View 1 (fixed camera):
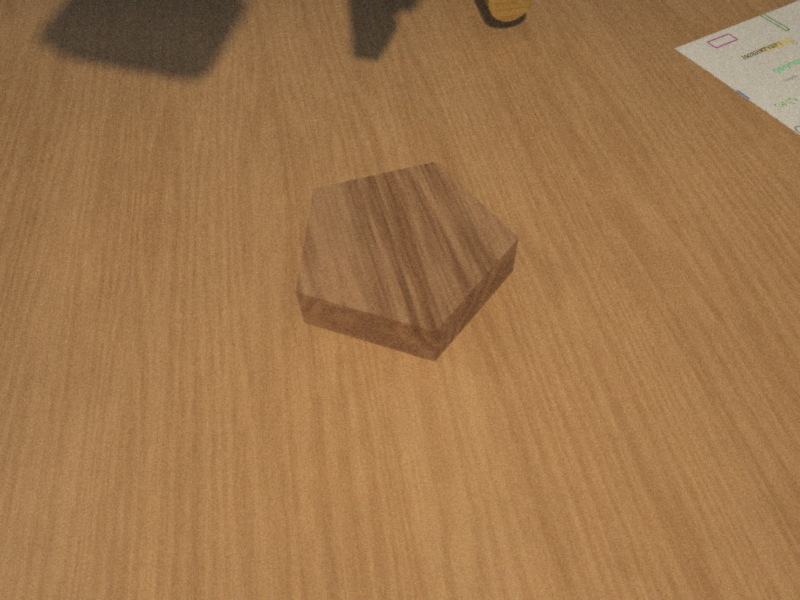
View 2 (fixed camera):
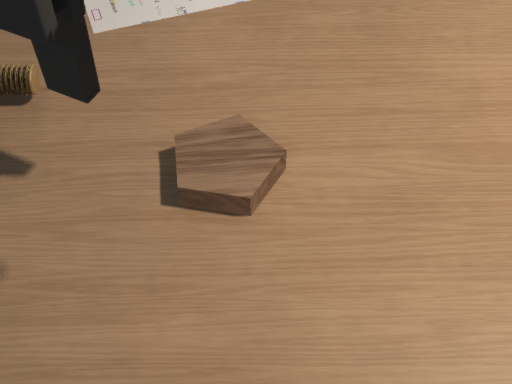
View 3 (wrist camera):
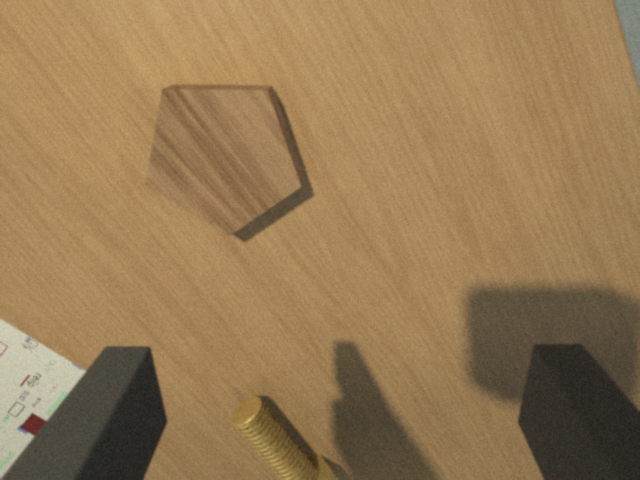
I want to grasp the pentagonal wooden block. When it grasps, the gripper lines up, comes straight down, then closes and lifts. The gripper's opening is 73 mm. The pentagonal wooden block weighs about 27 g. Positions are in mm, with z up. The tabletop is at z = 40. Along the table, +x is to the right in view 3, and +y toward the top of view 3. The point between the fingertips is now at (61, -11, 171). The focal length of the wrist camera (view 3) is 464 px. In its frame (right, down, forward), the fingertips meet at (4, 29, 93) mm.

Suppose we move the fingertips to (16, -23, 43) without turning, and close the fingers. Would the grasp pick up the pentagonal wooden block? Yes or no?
No

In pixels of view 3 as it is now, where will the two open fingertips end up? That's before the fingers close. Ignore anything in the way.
(160, 207) and (316, 204)

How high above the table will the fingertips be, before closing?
3 mm

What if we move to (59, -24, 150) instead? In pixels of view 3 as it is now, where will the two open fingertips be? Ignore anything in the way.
(188, 365) and (476, 364)

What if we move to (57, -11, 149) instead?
(175, 322) and (475, 319)

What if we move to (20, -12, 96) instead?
(119, 235) and (325, 232)

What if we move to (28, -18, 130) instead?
(99, 302) and (349, 300)

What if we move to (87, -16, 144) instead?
(297, 330) and (584, 328)

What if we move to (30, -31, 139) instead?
(102, 358) and (358, 357)
